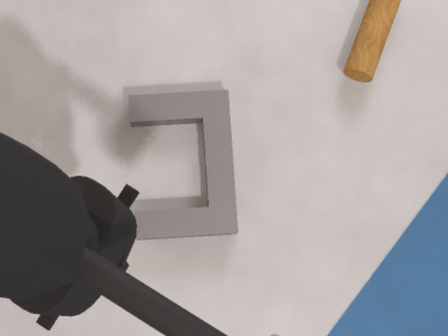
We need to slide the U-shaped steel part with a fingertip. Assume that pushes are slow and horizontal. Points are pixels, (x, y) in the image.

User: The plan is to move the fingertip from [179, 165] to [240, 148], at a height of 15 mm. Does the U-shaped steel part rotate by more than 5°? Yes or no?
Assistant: No
